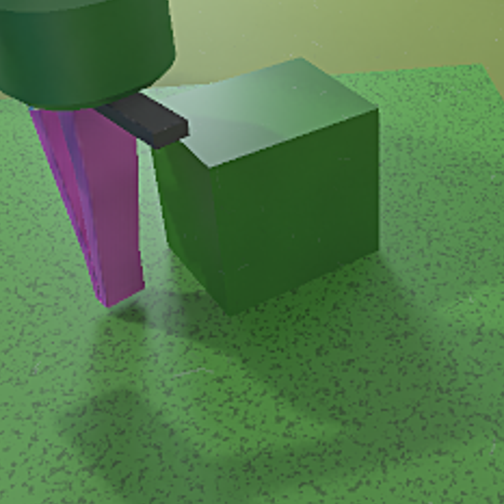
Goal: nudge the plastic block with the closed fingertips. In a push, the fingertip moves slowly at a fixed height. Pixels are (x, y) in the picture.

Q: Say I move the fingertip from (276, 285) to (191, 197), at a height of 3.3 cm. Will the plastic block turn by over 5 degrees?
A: Yes.
